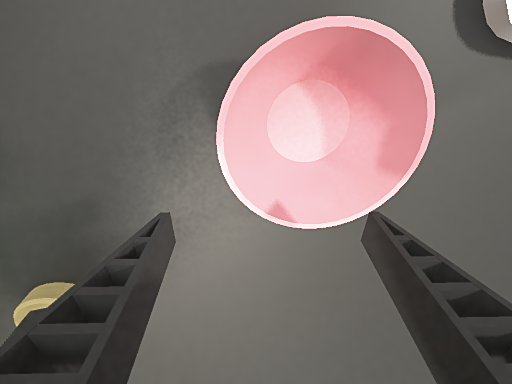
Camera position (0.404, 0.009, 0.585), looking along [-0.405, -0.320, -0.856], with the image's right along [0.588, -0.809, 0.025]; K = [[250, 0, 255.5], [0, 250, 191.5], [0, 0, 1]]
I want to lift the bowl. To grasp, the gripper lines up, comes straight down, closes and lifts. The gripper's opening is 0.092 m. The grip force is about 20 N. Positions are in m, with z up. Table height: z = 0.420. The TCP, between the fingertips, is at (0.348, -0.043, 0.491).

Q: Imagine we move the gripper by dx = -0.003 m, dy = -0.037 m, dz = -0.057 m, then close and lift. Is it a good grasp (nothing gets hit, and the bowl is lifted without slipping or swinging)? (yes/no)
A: no

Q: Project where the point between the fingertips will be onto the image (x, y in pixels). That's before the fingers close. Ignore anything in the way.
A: (302, 203)

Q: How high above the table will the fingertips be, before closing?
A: 0.014 m
